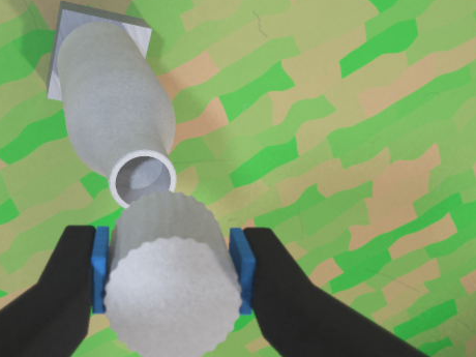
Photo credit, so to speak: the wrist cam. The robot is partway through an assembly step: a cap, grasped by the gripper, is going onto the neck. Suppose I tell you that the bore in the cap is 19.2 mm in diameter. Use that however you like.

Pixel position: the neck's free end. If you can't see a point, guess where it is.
(143, 182)
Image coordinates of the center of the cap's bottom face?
(166, 244)
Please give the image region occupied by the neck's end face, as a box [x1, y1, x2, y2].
[109, 150, 176, 213]
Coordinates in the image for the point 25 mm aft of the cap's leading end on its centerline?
(172, 292)
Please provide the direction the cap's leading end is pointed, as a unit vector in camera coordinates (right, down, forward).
[-0.05, -0.33, 0.94]
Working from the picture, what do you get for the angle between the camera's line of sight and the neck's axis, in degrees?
25°
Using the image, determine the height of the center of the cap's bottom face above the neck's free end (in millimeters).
34.1 mm
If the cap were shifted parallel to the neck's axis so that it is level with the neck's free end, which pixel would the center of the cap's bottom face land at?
(143, 182)
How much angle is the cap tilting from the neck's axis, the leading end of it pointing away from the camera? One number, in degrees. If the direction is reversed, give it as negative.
10
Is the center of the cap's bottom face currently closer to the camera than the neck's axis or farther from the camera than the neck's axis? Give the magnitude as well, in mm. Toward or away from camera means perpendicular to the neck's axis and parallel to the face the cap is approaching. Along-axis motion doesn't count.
Farther, 0.1 mm
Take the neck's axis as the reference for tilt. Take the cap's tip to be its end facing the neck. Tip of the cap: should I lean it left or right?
Left.
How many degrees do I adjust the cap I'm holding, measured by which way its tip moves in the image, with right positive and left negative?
-5°
